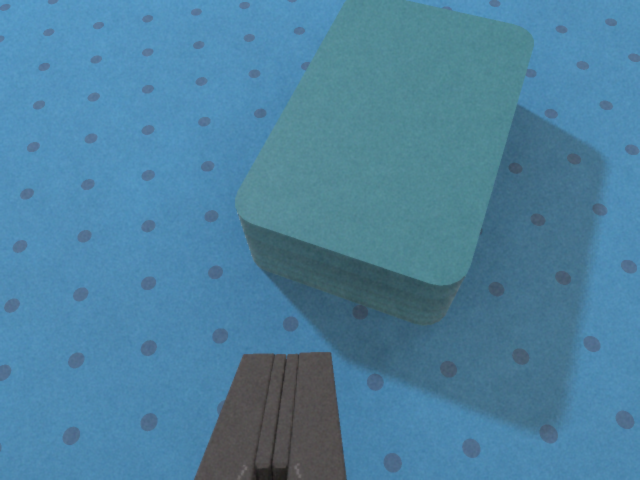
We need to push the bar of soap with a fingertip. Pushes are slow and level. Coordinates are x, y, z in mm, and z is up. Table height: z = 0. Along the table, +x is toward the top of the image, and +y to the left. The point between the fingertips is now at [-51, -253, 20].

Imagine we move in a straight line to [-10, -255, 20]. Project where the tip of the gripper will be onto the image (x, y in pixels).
[301, 220]

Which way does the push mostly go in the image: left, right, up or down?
up

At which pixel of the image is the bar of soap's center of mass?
[392, 144]

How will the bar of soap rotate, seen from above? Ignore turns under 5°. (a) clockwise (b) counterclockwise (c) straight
a

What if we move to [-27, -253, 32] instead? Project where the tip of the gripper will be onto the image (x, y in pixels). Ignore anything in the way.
[287, 257]
